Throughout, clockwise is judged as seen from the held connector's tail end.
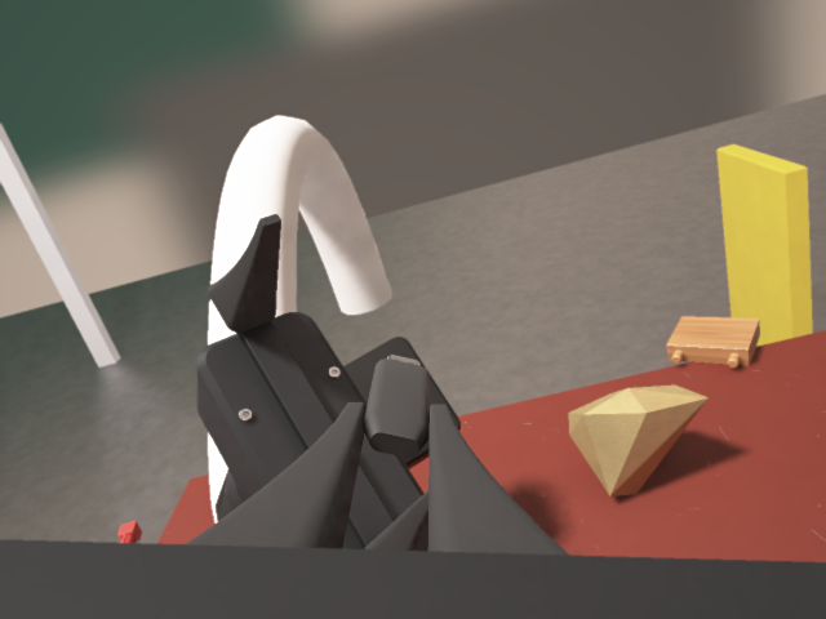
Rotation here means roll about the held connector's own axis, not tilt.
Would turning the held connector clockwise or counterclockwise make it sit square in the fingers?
Counterclockwise

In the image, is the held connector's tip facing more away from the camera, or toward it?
Away

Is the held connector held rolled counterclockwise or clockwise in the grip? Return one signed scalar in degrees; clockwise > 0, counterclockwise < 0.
12
